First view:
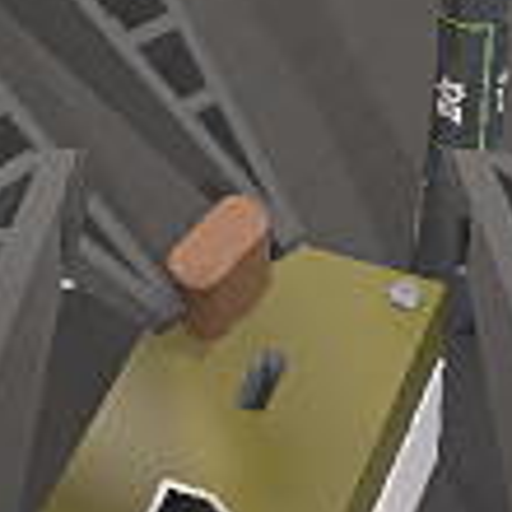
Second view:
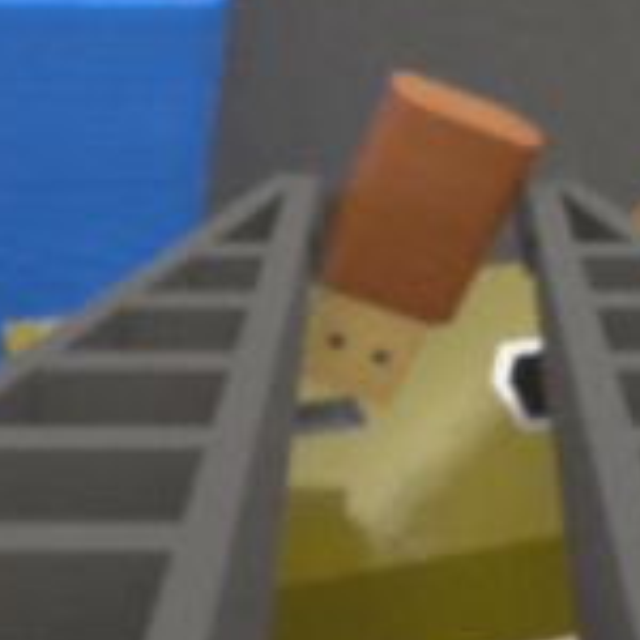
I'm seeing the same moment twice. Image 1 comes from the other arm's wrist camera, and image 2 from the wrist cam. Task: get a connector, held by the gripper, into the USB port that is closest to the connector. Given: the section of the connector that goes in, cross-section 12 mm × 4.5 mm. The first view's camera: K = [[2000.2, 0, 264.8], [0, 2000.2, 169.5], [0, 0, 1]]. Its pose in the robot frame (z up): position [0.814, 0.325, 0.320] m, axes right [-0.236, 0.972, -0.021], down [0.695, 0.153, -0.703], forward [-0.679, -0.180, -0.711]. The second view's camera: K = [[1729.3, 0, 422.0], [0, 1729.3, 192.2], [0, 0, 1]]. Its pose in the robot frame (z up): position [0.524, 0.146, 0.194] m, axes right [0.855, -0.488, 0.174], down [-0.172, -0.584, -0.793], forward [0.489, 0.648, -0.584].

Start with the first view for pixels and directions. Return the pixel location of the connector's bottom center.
(229, 326)

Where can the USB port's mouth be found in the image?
(261, 380)

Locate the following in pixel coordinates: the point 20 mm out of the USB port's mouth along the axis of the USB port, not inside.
(259, 303)

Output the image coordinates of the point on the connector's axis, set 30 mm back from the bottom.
(220, 254)

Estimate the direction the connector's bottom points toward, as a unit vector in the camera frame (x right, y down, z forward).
[0.03, 0.44, 0.90]

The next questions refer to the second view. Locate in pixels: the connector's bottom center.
(338, 380)

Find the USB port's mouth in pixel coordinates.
(310, 417)

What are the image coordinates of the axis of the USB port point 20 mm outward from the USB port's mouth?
(335, 288)

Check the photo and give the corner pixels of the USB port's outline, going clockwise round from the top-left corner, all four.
(253, 410), (353, 395), (367, 425), (266, 440)

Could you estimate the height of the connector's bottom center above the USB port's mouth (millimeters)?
11 mm

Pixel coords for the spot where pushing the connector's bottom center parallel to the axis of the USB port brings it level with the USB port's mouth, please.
(323, 452)

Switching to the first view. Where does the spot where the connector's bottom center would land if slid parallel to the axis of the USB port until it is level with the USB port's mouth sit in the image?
(231, 369)

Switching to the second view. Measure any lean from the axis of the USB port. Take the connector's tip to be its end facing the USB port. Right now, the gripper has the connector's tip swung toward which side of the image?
Left

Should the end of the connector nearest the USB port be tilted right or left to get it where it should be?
right

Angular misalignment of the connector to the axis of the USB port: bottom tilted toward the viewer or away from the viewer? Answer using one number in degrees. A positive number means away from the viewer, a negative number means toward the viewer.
-14

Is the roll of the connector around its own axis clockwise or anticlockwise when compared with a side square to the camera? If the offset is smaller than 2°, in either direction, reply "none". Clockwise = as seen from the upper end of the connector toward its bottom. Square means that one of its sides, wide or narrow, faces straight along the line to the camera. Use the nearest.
Anticlockwise

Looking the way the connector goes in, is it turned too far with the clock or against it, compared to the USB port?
With it

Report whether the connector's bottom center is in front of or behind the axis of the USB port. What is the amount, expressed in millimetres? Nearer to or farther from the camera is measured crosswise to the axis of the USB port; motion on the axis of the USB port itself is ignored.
In front, 5 mm

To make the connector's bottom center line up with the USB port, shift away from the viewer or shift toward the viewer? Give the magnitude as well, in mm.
Away, 5 mm
